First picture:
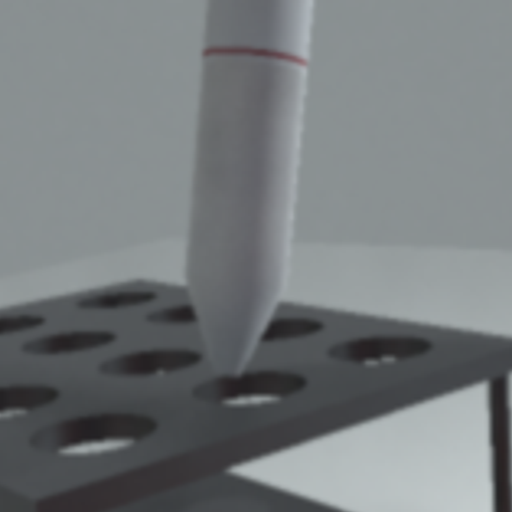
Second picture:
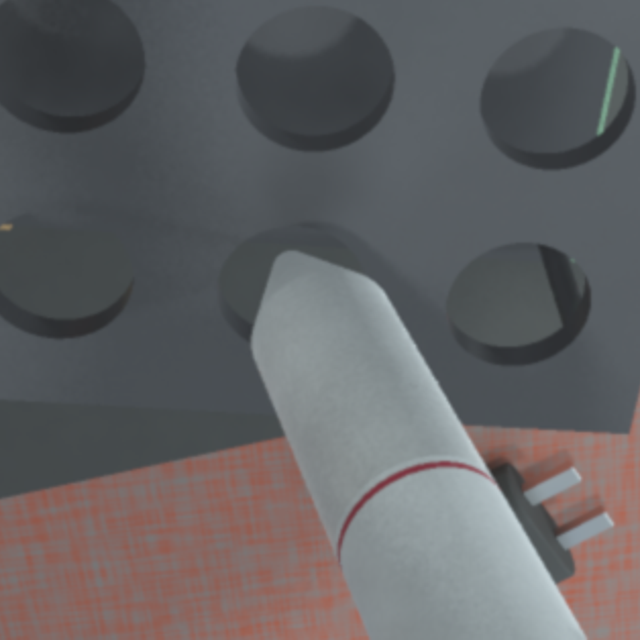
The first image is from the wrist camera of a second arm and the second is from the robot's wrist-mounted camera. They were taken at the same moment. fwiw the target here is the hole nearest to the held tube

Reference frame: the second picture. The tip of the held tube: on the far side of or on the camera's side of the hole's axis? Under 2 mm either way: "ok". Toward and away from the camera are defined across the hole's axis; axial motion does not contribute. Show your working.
The second picture: tip at (289, 265), hole at (291, 291)
The first picture: tip at (227, 373), hole at (249, 386)
Let g be the gap along the axis, d the offset away from the second picture's camera, and s the offset to the right in the second picture
s ≈ -0.2 mm
In the second picture it looks -3.9 mm out along the axis: 0.54 g + 0.84 d = -3.9
In the first picture it looks 3.0 mm out along the axis: 0.97 g - 0.19 d + 0.18 s = 3.0
Solving: g = 2.0 mm, d = -5.9 mm
=> Camera's side
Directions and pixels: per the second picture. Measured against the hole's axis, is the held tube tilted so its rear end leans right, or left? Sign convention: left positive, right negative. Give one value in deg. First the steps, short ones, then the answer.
Tip at (289, 265)
50 mm back along its center line: (390, 469)
If it were straight, that would be at (295, 477)
The difference has a component of 96.1 px right
At about 8.05 px/mm, that's 96.1 / 8.05 = 11.9 mm
Its rear end leans asin(11.9 / 50) = 14° that way, so its tip points left
=> -14
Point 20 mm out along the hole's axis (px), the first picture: (240, 288)
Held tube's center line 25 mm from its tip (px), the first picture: (238, 250)
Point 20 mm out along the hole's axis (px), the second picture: (294, 365)
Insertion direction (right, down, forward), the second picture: [-0.07, -0.45, 0.89]
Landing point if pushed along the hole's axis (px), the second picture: (289, 258)
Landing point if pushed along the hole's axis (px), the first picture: (228, 383)
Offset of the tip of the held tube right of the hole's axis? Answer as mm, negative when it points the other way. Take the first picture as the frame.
-4.2
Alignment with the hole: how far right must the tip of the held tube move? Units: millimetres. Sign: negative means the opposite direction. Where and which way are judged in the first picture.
+4.2
